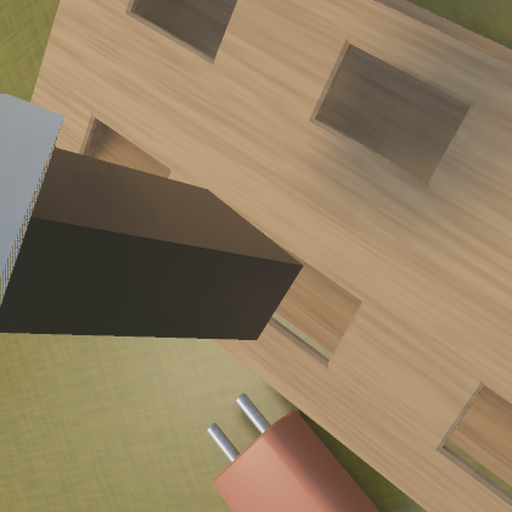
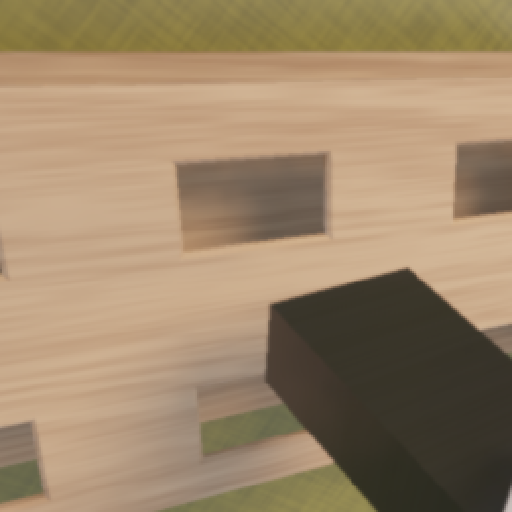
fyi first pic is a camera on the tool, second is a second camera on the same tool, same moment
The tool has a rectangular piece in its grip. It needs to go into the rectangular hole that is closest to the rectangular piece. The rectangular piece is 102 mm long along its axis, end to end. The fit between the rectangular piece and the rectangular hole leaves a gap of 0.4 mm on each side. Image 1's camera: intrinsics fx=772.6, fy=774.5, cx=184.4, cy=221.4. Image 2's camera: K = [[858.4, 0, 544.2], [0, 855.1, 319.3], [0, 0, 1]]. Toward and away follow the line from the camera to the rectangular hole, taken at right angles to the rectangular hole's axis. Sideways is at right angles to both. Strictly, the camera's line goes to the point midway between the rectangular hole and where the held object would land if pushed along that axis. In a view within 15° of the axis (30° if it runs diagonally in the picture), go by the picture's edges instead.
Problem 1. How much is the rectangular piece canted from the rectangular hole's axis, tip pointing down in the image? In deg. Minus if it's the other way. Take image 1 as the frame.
16
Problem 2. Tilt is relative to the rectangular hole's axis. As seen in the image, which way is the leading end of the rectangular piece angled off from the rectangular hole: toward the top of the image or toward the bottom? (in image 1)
bottom
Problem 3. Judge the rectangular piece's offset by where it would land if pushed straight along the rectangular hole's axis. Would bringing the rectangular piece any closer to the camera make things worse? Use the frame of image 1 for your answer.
Yes
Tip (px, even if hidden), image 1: [233, 262]
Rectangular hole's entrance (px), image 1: [293, 297]
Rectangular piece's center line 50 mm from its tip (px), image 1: [82, 237]
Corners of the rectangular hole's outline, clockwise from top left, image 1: [260, 232], [360, 302], [326, 363], [232, 292]
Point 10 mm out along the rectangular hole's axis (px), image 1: [275, 305]
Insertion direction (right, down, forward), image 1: [0.59, -0.15, 0.79]
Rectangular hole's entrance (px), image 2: [257, 203]
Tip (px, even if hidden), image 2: [335, 319]
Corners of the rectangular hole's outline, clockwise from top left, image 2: [176, 165], [327, 154], [328, 237], [184, 255]
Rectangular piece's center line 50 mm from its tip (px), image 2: [477, 462]
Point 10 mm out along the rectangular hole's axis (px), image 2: [271, 217]
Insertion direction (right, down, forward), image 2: [-0.56, -0.40, 0.73]
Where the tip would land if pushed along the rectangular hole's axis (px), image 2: [283, 264]
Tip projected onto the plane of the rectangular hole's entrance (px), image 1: [301, 238]
